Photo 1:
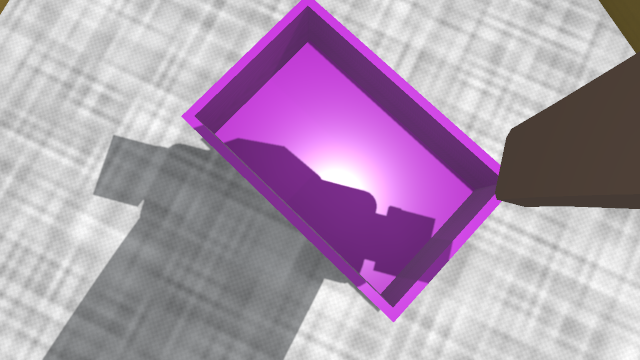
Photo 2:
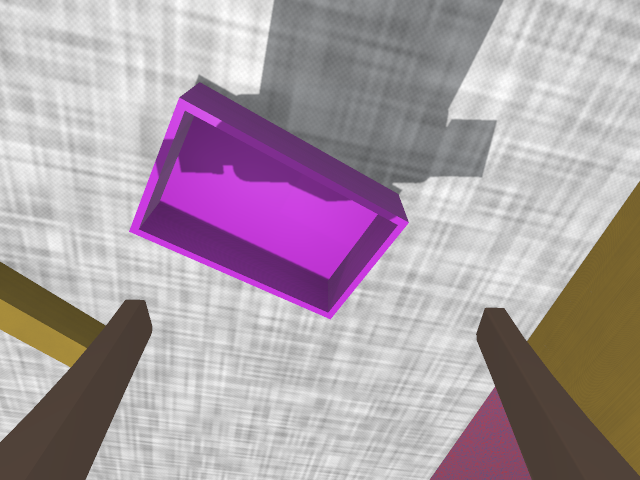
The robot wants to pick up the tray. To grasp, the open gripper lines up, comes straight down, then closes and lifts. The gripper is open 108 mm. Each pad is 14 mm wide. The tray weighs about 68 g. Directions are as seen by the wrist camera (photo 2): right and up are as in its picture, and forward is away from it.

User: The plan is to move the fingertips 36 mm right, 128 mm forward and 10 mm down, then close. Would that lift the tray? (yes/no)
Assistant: no

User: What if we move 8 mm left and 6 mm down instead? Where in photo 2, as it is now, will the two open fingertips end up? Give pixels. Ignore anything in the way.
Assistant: (123, 332) and (455, 339)

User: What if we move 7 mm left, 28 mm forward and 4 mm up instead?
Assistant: (161, 290) and (432, 296)
